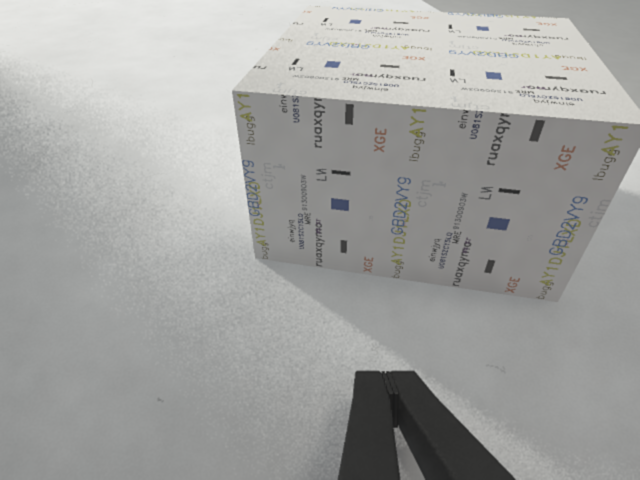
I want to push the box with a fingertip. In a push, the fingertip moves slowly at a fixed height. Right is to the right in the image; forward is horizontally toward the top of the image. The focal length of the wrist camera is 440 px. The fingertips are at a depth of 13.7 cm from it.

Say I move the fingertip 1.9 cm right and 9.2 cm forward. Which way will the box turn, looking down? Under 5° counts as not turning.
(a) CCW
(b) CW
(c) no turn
c

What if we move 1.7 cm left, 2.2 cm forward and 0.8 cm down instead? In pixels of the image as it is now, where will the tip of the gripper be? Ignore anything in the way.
[330, 343]

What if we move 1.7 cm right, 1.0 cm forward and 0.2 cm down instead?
[433, 362]

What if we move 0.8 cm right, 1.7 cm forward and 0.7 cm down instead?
[400, 352]

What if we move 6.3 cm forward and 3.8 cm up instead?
[375, 173]
